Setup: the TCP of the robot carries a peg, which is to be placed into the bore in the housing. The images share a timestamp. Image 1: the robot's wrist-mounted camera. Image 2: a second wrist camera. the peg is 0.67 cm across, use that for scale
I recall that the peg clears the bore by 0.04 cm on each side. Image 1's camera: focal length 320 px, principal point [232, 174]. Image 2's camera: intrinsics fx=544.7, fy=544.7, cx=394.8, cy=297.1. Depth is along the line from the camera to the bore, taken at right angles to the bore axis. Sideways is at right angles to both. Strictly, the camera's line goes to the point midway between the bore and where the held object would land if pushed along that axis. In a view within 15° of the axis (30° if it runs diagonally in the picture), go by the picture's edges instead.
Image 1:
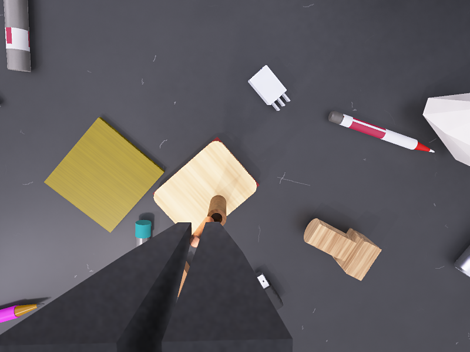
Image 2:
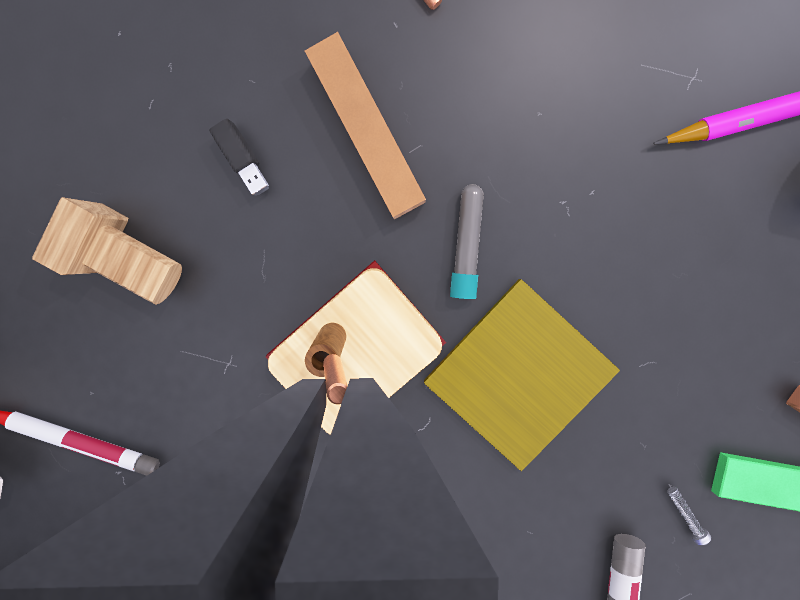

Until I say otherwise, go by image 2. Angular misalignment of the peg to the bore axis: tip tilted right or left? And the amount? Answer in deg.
Left, 7 deg
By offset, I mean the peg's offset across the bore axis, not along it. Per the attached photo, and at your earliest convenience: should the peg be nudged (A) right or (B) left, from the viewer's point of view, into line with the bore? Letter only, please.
B
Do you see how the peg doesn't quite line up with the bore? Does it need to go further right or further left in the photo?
It needs to go further left.
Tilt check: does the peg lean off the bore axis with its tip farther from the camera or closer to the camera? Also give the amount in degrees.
Farther, 3 deg
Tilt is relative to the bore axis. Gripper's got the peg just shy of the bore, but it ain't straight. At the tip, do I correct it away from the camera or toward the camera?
Toward
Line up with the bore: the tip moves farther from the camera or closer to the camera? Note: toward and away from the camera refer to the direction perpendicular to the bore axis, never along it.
Farther
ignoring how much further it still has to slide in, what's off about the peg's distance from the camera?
it's too close
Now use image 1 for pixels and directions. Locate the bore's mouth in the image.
[216, 218]
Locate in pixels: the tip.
[209, 221]
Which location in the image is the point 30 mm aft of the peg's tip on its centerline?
[198, 237]
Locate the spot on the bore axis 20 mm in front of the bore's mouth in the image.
[215, 228]
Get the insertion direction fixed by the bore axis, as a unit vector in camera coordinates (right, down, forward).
[-0.02, -0.14, 0.99]
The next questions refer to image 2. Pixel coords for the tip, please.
[332, 362]
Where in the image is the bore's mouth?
[321, 360]
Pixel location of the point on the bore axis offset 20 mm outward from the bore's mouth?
[314, 376]
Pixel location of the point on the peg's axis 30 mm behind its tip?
[337, 387]
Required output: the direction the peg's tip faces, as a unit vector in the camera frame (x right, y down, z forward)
[-0.16, -0.14, 0.98]
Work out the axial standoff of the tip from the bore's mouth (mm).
4.5 mm
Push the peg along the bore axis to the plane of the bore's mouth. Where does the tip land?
[333, 359]
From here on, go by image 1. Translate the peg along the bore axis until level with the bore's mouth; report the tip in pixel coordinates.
[209, 219]
